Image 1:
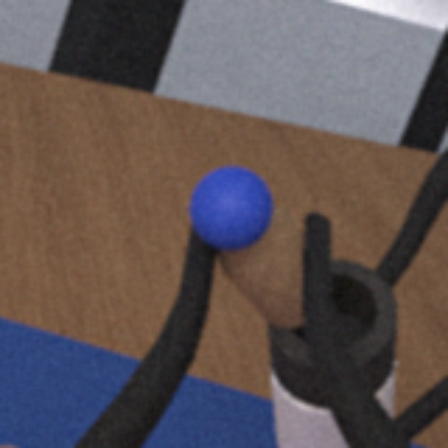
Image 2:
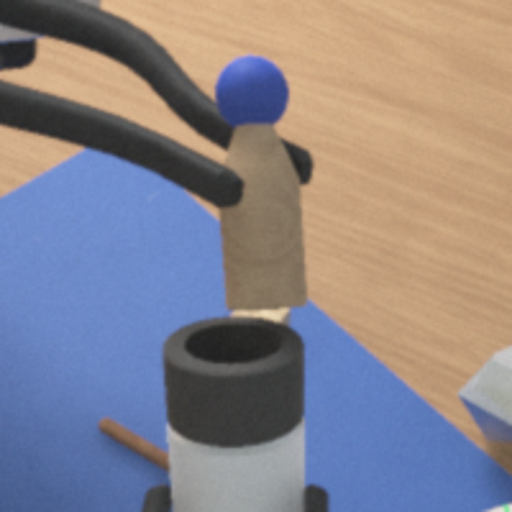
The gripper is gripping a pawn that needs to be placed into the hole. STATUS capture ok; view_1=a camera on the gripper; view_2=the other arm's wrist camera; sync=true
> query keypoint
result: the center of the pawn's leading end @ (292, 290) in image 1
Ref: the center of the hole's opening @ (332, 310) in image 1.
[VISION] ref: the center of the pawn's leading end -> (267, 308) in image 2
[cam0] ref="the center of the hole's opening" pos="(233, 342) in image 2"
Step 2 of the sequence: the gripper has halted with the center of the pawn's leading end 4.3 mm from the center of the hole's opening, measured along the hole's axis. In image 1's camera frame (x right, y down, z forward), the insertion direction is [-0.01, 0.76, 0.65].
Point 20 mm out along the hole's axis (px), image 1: (330, 237)
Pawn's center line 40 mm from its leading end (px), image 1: (222, 195)
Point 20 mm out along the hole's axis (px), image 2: (229, 226)
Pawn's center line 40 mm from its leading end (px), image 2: (250, 66)
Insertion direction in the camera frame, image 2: [0.00, 0.91, 0.41]
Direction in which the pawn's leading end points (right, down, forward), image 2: [0.07, 1.00, 0.07]
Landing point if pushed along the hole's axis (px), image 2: (267, 332)
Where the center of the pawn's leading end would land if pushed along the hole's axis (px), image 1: (293, 305)
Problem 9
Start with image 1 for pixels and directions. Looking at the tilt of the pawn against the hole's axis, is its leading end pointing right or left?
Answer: Right
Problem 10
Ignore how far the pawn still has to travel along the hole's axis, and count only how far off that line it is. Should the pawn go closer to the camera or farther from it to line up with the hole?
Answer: Closer
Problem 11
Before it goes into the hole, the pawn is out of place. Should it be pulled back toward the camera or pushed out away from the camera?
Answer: Pulled back
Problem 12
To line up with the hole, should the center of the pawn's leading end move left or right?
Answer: Right
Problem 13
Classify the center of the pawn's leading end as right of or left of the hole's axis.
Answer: Left
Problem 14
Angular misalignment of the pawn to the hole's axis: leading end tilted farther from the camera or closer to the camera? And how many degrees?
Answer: Farther, 16.1°
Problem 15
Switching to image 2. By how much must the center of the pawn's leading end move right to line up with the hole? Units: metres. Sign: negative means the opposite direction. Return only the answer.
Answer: -0.0058
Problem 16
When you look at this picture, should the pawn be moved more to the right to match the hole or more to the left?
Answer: left
